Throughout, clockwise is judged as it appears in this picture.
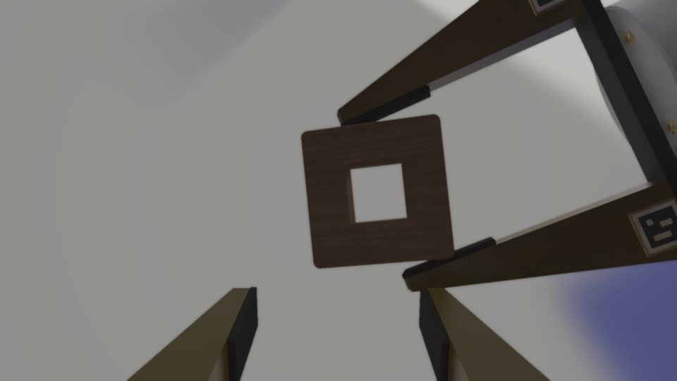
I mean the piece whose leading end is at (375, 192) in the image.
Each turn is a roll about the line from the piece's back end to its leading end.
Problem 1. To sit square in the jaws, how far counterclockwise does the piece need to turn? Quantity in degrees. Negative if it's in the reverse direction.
17
